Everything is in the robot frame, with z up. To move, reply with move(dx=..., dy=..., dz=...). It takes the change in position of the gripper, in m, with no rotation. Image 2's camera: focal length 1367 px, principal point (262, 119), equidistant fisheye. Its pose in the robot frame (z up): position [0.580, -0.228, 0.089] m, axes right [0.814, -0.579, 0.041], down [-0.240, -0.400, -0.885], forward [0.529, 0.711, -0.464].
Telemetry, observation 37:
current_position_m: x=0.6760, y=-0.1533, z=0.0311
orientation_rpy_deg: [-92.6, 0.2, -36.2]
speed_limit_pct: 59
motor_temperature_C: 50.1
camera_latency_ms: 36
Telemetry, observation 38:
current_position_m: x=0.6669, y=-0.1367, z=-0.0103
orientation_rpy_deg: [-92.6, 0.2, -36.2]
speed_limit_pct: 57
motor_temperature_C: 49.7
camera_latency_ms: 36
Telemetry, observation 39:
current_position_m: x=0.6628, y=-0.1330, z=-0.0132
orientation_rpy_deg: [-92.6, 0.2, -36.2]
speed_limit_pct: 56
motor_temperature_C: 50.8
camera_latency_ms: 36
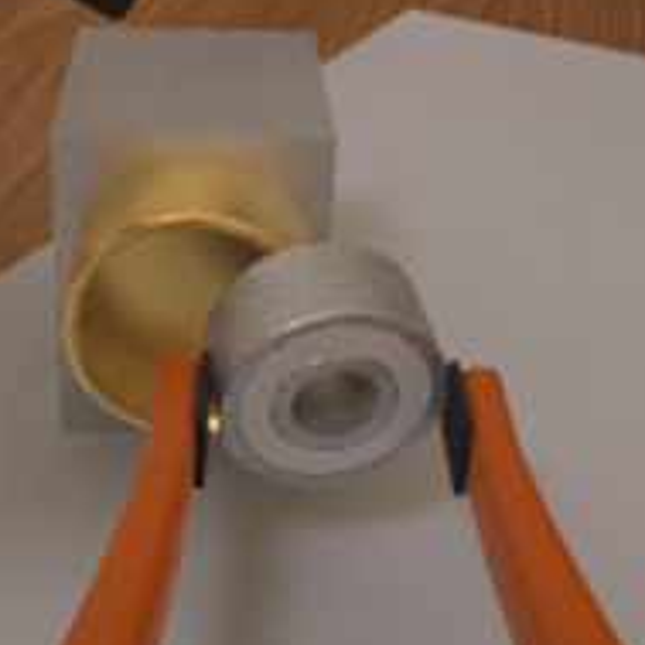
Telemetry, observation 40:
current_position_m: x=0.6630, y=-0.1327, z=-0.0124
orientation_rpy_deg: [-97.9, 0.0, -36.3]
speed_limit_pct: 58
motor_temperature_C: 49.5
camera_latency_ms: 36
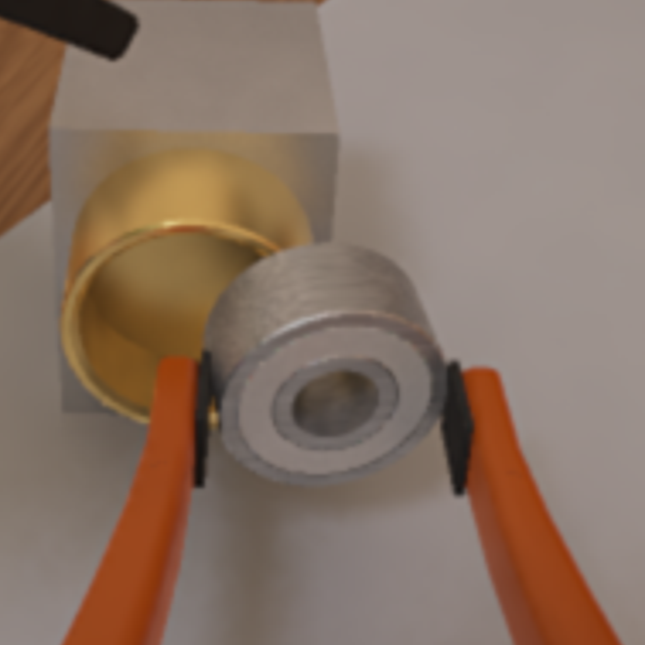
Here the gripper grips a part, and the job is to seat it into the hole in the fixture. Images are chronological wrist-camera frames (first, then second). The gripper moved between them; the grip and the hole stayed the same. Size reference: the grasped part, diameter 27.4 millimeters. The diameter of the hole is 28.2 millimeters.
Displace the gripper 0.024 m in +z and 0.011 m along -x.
move(dx=-0.0110, dy=0.0000, dz=0.0240)
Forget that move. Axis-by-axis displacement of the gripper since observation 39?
x=0.0002, y=0.0003, z=0.0008
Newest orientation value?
[-97.9, 0.0, -36.3]
